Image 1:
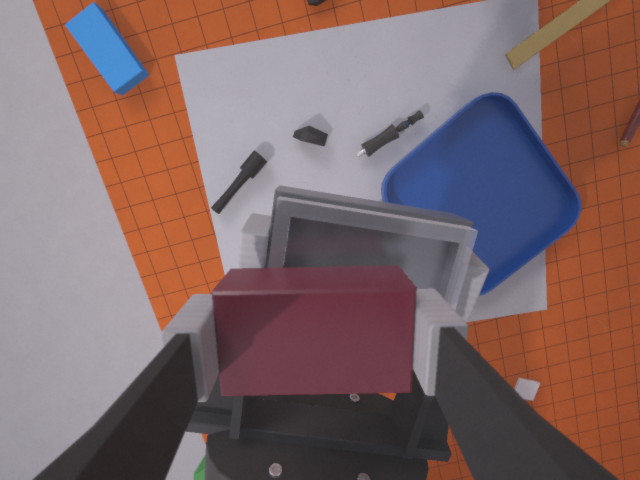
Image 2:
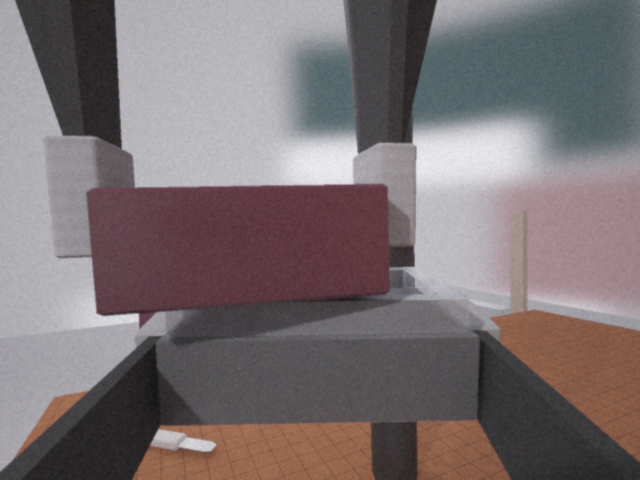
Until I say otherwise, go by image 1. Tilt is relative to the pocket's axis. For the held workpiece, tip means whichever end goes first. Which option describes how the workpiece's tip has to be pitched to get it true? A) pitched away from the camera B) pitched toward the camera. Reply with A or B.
B
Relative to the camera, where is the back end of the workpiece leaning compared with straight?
Toward the camera
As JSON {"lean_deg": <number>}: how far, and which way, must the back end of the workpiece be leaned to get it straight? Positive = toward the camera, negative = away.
{"lean_deg": -2}
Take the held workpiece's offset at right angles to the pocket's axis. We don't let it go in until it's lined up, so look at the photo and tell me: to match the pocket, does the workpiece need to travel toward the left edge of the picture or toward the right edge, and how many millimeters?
Toward the right edge, 17 mm
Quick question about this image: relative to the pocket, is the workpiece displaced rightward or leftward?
It's displaced leftward.
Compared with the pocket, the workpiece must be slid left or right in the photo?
Right
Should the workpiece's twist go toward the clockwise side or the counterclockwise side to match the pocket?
clockwise
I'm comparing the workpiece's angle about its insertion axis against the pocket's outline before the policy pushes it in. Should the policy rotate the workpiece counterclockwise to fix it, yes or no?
No.
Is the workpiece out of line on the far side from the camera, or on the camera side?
On the far side from the camera, 7 mm.
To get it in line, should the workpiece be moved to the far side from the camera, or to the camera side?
To the camera side, 7 mm.
